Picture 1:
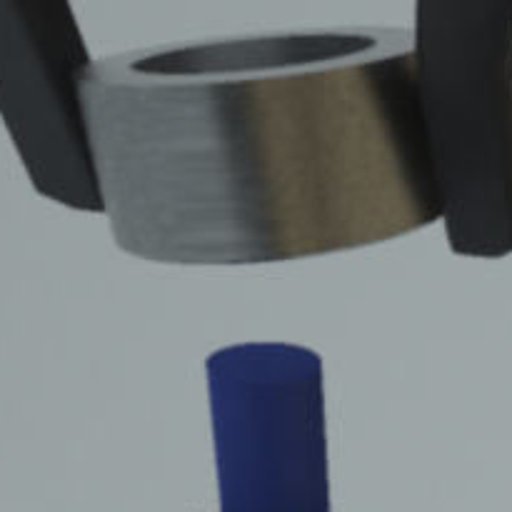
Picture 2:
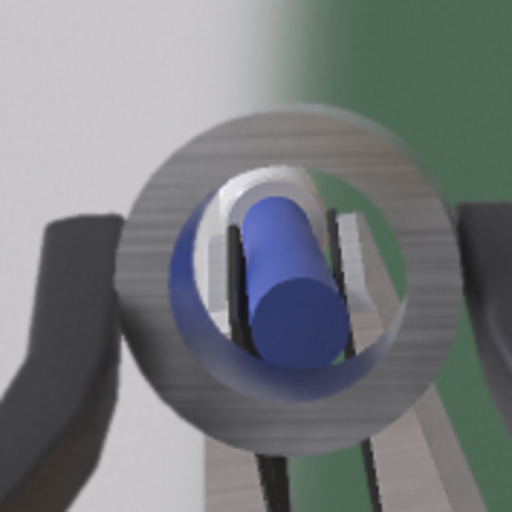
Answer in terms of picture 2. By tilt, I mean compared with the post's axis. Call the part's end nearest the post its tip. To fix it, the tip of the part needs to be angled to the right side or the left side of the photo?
It needs to be angled to the left side.
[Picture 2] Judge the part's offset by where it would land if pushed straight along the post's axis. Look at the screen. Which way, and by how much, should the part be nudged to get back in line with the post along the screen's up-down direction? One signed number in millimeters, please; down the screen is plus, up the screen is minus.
+7.2 mm
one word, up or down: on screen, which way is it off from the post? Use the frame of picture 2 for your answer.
up
